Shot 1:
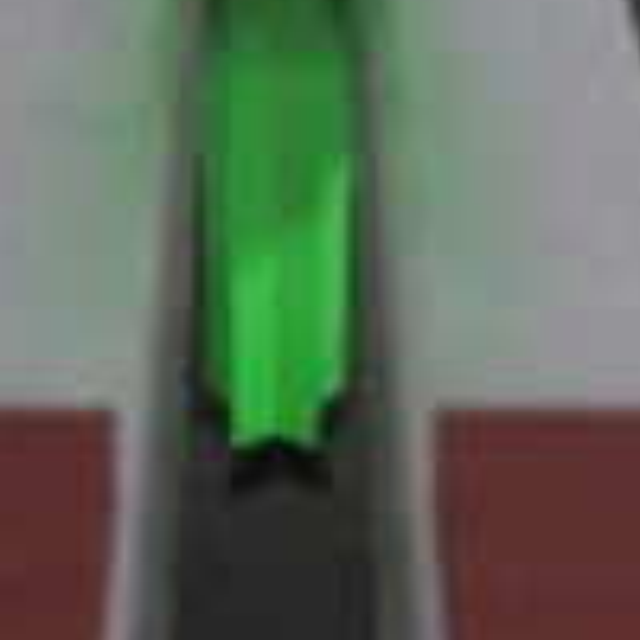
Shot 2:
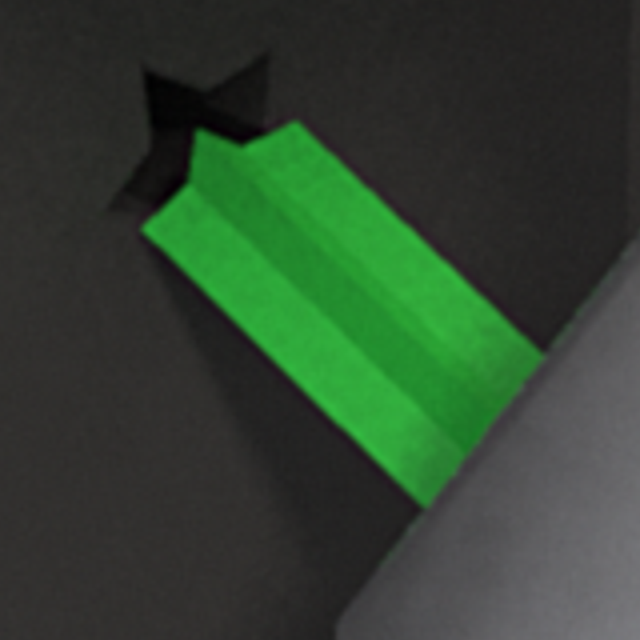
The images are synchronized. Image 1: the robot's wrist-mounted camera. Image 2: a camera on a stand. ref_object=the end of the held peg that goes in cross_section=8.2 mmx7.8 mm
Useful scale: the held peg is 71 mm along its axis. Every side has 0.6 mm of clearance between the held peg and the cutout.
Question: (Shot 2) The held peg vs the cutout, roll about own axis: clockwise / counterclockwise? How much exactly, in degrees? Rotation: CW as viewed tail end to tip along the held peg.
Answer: clockwise, 5°
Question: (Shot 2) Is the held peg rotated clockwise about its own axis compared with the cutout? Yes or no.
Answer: yes
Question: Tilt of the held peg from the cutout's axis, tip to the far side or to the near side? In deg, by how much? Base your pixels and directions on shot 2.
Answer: near side, 9°
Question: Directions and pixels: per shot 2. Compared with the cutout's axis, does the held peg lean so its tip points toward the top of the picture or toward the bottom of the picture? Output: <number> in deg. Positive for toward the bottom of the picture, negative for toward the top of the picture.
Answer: -14
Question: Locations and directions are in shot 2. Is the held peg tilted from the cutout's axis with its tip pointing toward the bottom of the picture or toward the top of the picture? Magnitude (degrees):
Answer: up, 14°
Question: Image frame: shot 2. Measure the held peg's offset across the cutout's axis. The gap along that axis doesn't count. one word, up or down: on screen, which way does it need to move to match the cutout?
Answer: up
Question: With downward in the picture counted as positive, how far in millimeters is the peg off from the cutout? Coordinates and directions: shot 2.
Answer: +1.1 mm
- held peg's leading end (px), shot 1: (275, 402)
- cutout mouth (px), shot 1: (275, 429)
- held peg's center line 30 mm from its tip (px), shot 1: (276, 51)
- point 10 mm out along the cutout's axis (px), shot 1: (281, 364)
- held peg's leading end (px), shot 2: (229, 195)
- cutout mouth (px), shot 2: (212, 160)
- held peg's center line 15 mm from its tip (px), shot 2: (424, 384)
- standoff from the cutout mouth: 1.4 mm
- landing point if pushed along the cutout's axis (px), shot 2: (211, 186)
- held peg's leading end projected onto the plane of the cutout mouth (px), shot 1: (275, 410)
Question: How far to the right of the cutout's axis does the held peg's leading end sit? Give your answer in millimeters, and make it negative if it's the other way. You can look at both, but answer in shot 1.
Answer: -0.1
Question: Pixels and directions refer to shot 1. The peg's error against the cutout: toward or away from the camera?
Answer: Away
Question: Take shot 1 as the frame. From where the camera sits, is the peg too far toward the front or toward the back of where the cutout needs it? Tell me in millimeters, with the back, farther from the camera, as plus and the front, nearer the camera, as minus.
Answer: +1.2 mm
